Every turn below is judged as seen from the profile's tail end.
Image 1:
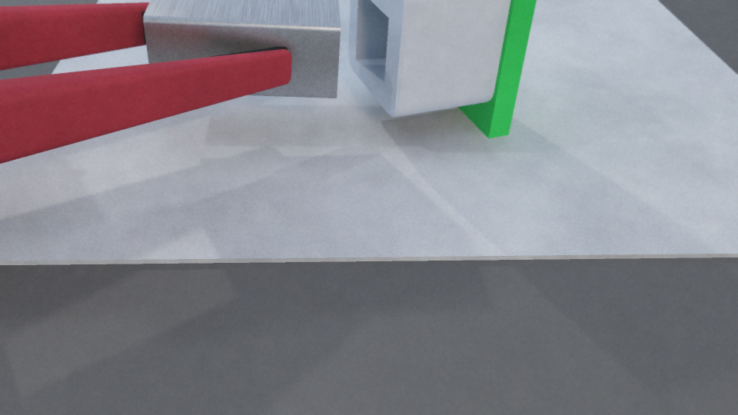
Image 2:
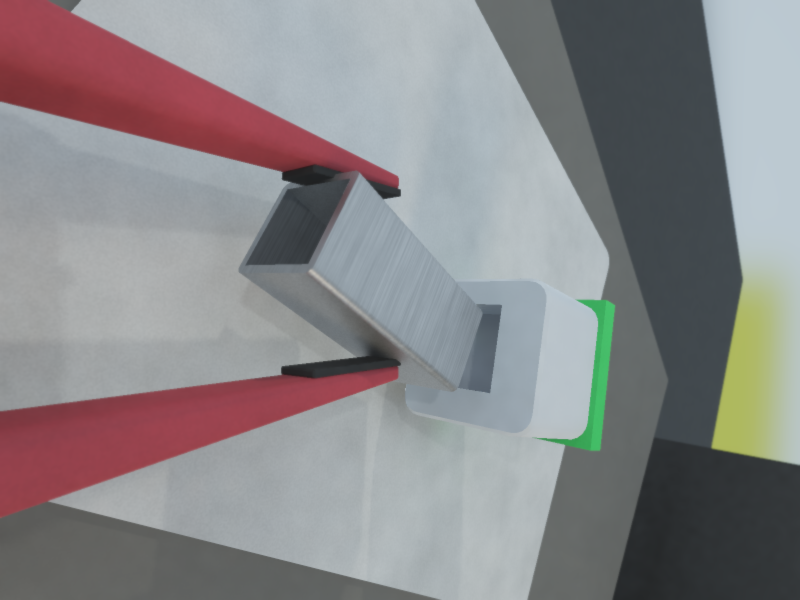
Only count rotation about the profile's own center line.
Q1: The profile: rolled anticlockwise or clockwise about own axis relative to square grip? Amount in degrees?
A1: 2.6° clockwise

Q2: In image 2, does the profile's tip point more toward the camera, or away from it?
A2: away
